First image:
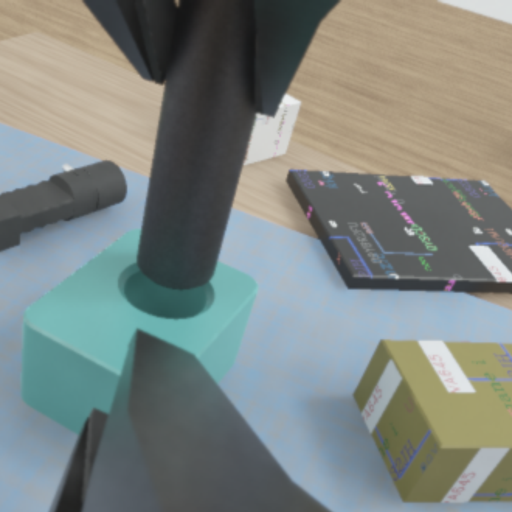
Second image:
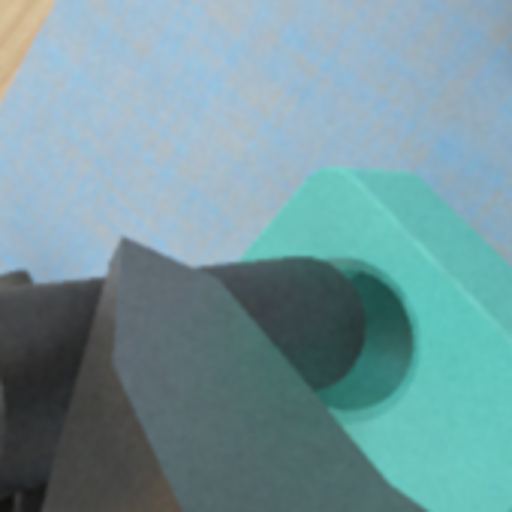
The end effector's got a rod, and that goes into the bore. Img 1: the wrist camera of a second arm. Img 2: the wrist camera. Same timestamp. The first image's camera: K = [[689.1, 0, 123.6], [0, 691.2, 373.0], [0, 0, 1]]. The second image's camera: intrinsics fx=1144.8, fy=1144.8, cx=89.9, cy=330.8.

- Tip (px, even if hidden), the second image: (305, 323)
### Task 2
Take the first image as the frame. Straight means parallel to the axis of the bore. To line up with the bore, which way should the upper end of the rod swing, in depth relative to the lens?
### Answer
Away from the lens
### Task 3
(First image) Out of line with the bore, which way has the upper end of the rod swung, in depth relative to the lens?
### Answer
Toward the lens
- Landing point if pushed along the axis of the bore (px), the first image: (172, 277)
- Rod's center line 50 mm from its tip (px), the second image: (147, 357)
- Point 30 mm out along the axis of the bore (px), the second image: (253, 360)
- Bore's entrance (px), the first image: (166, 287)
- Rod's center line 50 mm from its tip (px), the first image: (209, 105)
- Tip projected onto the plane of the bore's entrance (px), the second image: (314, 321)
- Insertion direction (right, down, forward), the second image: [0.61, -0.09, 0.79]
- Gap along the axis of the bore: 3.2 mm
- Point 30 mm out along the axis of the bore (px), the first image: (185, 196)
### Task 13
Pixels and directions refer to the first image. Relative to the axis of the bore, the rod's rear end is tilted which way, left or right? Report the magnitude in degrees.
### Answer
0 deg
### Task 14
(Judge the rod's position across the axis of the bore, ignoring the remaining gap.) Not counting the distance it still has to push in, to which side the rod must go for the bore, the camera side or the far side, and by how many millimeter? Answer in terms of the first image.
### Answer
To the camera side, 5.6 mm.
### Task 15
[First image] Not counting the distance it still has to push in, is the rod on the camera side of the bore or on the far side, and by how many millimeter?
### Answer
On the far side, 5.6 mm.
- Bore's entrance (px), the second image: (339, 341)
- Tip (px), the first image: (174, 269)
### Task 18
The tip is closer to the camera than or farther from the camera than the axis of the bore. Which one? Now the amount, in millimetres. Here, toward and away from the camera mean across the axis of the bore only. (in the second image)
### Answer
Farther, 3.9 mm
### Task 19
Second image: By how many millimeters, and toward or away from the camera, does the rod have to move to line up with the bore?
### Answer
3.9 mm toward the camera.
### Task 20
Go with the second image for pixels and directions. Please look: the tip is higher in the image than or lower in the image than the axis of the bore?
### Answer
Higher
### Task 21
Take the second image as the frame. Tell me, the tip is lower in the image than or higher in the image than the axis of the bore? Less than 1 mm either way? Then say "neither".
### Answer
Higher
